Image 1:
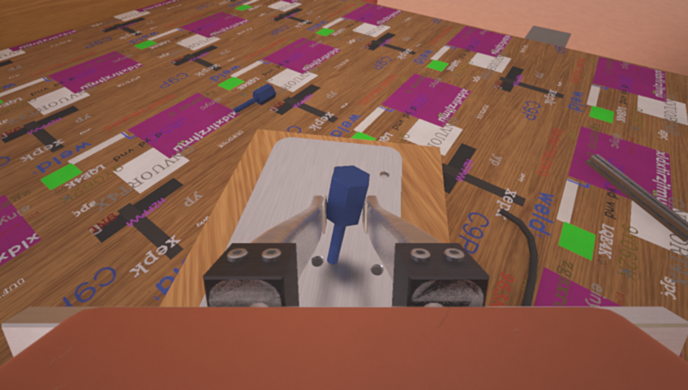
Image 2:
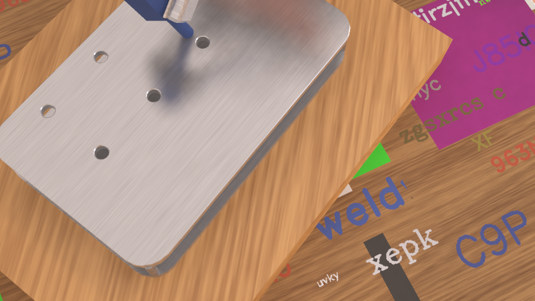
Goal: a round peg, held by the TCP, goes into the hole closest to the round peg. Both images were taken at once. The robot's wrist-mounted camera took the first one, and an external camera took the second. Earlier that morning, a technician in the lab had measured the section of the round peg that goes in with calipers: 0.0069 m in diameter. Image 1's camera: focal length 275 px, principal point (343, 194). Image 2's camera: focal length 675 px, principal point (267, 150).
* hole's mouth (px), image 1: (317, 260)
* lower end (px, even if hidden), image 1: (332, 260)
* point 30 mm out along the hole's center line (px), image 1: (313, 236)
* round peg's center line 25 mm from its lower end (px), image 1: (338, 232)
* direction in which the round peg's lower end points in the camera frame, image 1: [-0.17, 0.79, 0.59]
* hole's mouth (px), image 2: (202, 42)
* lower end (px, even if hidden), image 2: (188, 33)
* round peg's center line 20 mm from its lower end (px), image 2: (173, 18)
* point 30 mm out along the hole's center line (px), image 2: (198, 11)
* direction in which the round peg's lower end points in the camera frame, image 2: [0.26, 0.21, 0.94]
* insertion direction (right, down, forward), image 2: [-0.01, 0.36, 0.93]
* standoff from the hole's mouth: 1 mm
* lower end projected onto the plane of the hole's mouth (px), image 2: (188, 34)
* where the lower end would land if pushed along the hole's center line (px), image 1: (332, 261)
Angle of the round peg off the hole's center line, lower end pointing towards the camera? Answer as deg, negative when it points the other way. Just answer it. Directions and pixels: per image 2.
-5
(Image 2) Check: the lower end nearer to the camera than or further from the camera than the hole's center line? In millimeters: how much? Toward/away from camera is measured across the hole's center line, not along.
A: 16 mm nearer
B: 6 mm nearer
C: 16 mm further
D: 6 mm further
D
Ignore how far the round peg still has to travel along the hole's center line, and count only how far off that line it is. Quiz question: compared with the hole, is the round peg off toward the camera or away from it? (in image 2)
Away from it
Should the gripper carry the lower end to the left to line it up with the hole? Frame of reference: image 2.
no
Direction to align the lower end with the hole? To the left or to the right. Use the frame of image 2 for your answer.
right
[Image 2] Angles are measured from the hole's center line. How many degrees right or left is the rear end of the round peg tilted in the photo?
17° left.
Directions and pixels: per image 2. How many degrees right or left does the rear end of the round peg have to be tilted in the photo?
17° right.
